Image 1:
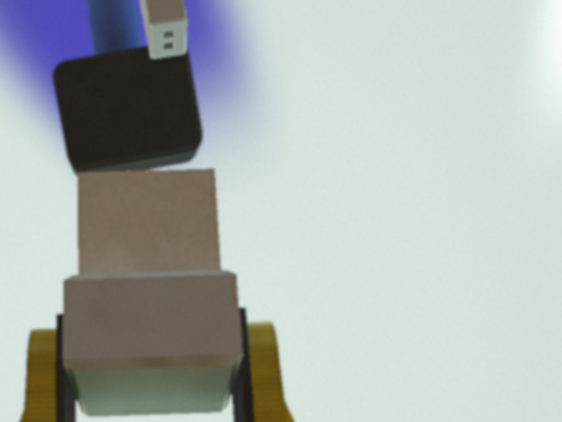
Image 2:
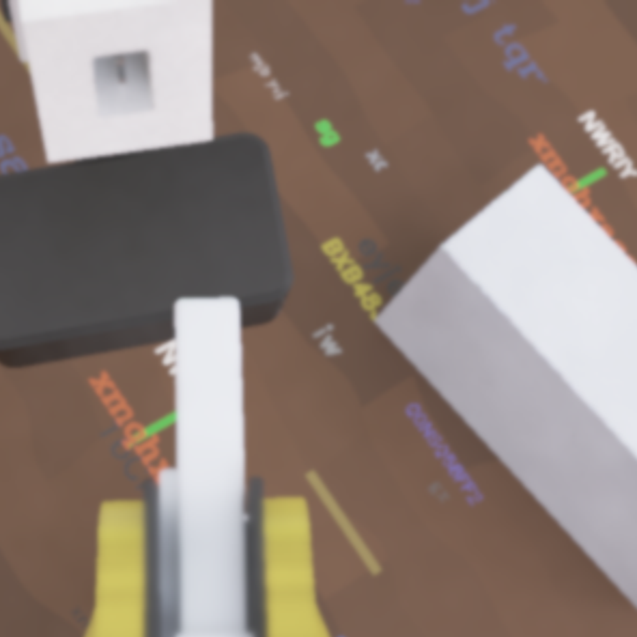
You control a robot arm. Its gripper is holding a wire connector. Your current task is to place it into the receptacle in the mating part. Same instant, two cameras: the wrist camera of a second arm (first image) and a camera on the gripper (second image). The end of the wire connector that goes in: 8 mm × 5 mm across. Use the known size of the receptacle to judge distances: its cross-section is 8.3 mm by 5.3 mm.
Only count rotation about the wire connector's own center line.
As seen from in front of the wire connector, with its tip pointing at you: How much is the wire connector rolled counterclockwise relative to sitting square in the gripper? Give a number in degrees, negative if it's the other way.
0
